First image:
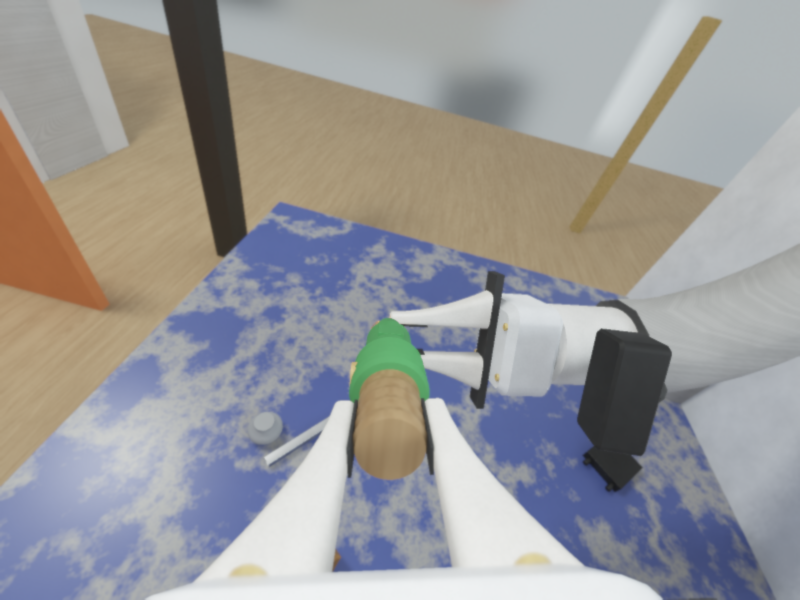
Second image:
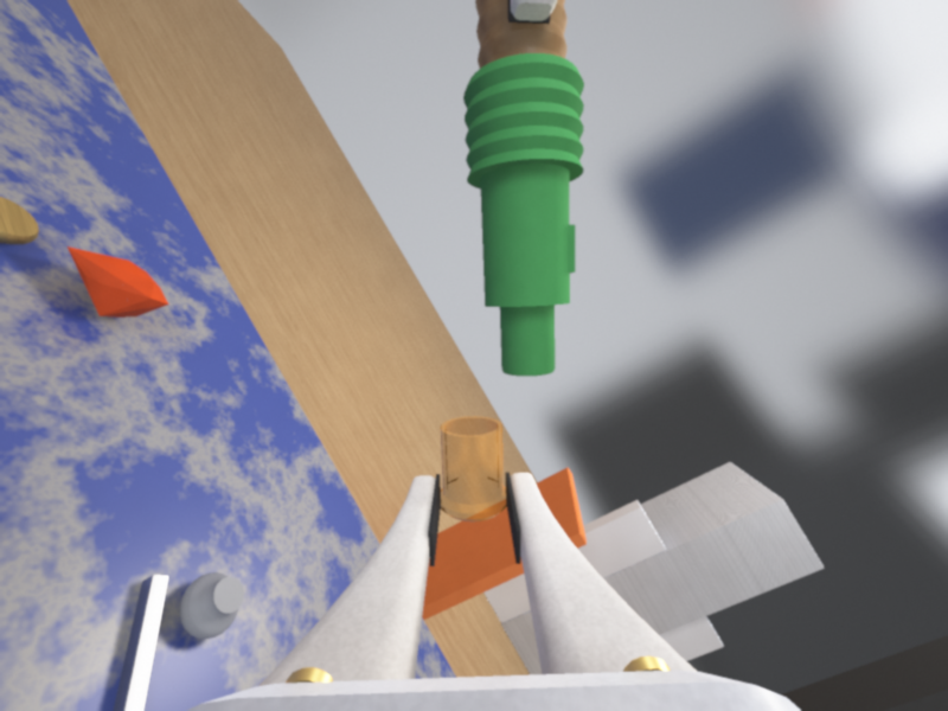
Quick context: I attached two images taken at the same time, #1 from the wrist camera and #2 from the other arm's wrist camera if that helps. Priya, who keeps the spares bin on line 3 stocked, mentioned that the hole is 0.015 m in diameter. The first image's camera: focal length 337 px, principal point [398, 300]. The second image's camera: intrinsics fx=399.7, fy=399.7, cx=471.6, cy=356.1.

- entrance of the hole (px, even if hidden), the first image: [384, 346]
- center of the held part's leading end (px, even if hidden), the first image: [388, 329]
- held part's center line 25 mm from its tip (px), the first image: [388, 347]
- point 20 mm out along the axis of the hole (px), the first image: [384, 359]
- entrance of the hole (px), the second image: [471, 425]
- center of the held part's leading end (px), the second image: [528, 371]
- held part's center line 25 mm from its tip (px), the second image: [526, 277]
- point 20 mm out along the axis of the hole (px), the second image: [469, 355]
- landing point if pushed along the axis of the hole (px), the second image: [528, 425]
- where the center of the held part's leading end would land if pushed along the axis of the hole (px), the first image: [388, 321]
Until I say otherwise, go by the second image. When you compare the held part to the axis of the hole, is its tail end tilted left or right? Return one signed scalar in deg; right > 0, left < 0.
-1
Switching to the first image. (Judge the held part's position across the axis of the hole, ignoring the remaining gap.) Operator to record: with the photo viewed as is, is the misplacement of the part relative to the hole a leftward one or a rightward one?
Rightward
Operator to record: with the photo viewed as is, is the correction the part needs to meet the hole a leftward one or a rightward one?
Leftward
